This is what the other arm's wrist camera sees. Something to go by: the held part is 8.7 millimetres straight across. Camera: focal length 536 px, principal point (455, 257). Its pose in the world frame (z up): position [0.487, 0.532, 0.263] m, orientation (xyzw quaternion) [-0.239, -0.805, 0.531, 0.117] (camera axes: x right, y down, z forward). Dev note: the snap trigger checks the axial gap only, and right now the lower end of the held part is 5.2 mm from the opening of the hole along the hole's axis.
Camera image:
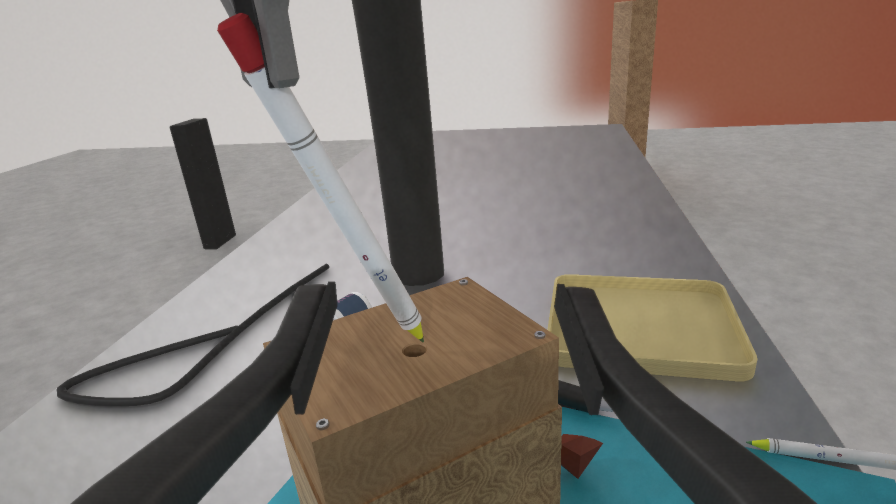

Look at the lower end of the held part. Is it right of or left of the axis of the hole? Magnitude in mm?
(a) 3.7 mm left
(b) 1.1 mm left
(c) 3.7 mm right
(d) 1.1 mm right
c

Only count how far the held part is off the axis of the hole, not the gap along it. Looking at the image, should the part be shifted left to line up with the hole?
Yes

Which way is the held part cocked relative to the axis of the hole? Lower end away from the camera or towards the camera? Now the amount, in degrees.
Away, 13°

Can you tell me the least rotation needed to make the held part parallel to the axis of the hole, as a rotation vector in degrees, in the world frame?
[4, -22, 0]

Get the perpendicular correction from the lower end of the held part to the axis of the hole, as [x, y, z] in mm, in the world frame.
[2.3, -4.0, 0.0]

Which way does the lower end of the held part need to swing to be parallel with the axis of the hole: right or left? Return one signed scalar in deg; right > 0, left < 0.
-18

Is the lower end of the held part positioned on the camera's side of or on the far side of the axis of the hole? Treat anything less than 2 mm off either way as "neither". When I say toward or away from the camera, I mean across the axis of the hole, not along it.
Camera's side

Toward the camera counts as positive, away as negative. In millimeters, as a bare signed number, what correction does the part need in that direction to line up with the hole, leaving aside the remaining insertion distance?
-2.8
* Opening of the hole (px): (414, 349)
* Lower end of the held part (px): (423, 341)
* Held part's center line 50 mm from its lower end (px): (367, 248)
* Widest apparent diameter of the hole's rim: 23 px
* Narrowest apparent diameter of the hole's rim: 13 px
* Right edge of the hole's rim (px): (425, 348)
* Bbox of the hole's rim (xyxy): [403, 343, 425, 356]
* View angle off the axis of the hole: 57°
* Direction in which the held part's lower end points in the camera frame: [0.34, 0.72, 0.60]
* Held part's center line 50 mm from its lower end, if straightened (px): (410, 223)
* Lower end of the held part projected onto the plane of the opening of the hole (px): (424, 352)
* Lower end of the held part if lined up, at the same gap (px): (413, 338)
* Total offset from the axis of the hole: 4.6 mm
